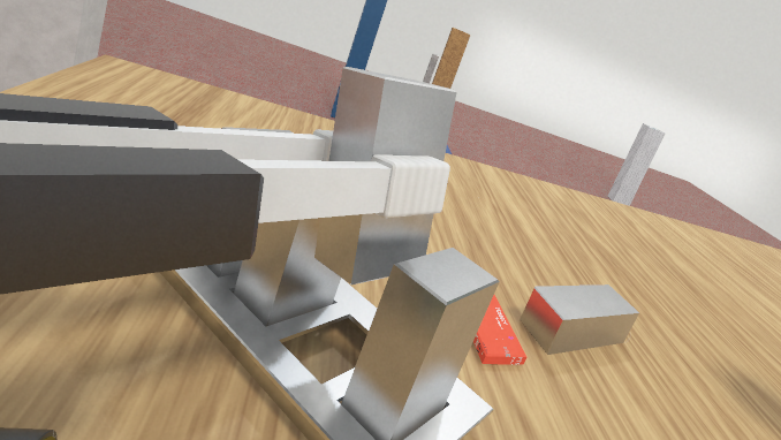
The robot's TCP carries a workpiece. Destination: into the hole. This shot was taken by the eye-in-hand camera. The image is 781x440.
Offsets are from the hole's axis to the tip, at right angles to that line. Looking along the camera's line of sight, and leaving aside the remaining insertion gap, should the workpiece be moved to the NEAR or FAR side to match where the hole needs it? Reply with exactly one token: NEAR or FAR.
FAR
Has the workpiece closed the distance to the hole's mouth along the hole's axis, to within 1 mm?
No
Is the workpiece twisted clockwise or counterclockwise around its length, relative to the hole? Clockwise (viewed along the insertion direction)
Clockwise
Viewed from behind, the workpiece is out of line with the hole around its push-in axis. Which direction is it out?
Clockwise
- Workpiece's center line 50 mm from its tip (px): (399, 91)
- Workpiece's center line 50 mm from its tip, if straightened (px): (429, 102)
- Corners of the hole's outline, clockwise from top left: (278, 340), (349, 313), (390, 350), (321, 384)
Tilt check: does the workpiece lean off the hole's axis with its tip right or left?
Right
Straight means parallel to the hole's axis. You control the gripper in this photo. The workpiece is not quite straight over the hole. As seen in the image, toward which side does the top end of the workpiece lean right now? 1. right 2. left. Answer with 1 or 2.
2
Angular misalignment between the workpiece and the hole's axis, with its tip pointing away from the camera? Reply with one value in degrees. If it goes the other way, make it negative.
-7
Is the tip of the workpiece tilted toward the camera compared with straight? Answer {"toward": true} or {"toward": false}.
{"toward": true}
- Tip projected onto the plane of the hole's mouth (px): (337, 355)
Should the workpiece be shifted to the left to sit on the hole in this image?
Yes
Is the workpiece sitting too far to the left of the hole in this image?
No
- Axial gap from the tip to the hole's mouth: 0.032 m
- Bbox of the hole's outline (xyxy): [278, 313, 390, 384]
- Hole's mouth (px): (337, 345)
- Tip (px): (370, 265)
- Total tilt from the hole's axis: 12°
